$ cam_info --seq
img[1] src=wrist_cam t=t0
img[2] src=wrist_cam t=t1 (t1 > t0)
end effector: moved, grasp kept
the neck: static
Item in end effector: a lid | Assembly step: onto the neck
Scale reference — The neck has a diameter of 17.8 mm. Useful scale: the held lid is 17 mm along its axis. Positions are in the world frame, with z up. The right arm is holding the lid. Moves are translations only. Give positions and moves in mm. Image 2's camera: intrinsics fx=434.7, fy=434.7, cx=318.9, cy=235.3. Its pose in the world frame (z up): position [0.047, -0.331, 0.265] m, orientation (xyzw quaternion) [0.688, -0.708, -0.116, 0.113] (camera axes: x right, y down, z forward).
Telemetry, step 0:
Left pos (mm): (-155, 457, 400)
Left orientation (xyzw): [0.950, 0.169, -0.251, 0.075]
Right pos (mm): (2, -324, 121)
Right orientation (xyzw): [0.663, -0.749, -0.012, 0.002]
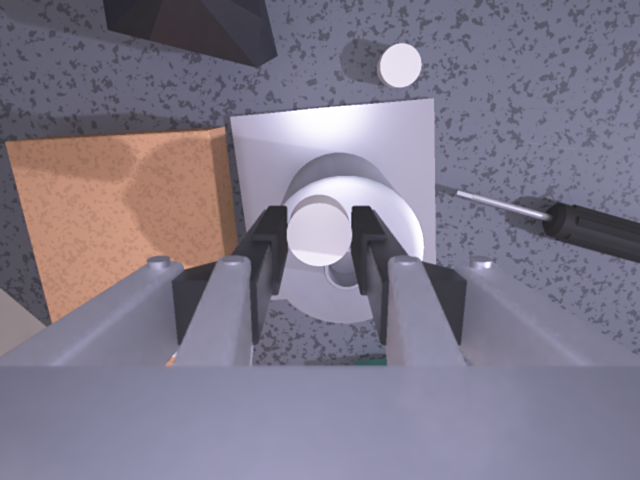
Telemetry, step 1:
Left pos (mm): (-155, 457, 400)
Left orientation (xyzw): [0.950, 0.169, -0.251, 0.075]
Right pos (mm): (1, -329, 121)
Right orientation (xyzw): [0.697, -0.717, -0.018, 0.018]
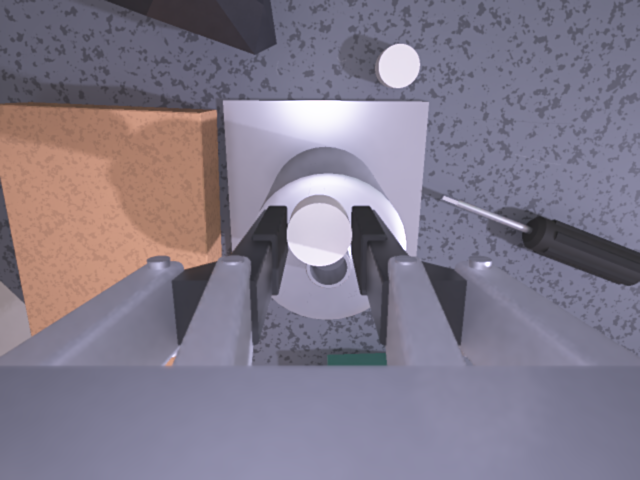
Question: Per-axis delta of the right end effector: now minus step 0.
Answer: (-1, -5, 0)
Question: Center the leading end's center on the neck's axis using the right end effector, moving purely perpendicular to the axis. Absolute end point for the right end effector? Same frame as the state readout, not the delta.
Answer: (-17, -332, 121)
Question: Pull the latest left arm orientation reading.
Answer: [0.950, 0.169, -0.251, 0.075]
